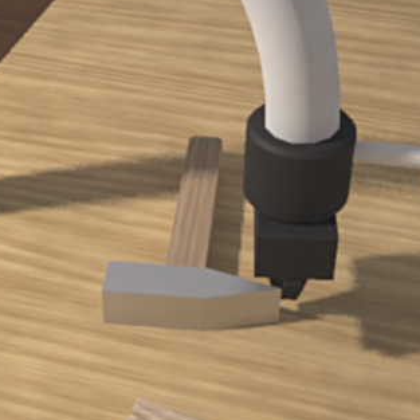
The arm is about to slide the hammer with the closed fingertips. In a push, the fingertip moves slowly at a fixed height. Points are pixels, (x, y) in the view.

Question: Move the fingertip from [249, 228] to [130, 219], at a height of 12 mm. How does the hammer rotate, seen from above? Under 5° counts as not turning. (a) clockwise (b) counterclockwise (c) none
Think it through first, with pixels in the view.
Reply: In the view, it goes mostly left.
The center of mass is at [177, 289].
The push's line passes above the center of mass.
Pushing left, above the center of mass, turns it counterclockwise.
Answer: b
